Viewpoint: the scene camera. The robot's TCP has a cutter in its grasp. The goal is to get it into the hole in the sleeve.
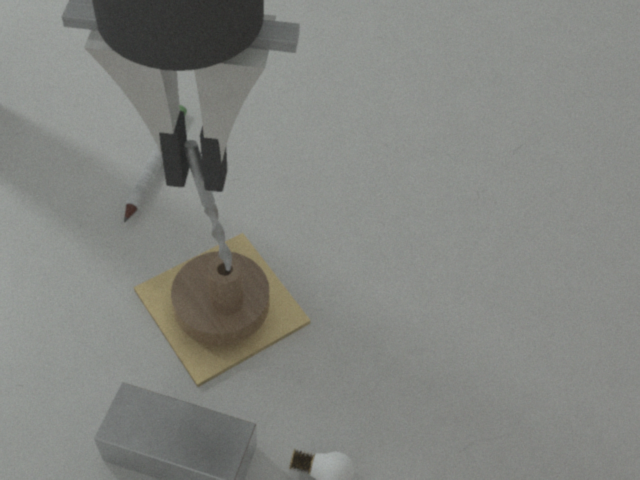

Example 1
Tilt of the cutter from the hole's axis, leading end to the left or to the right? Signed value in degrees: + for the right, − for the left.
9
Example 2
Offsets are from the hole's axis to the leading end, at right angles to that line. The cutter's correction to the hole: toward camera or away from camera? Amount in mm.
Away from camera, 4.3 mm.
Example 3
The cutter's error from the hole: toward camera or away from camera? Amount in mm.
Toward camera, 4.3 mm.
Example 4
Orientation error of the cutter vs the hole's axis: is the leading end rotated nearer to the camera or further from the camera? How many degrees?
Nearer, 7 degrees
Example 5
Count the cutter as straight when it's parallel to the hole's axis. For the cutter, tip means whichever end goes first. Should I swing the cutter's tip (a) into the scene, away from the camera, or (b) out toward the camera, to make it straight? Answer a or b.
a
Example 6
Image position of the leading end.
(228, 265)
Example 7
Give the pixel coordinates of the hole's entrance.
(225, 268)
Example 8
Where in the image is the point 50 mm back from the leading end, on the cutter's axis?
(208, 203)
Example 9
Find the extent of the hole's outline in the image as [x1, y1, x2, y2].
[217, 262, 232, 275]
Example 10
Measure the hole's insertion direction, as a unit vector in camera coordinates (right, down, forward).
[-0.06, 0.59, 0.80]
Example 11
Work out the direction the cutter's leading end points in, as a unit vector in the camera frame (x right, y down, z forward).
[0.12, 0.66, 0.74]
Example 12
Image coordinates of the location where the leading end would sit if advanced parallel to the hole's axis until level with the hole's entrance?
(228, 275)
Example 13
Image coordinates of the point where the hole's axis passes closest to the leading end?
(224, 259)
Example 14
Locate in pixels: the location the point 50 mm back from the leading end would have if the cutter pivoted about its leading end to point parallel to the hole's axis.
(225, 210)
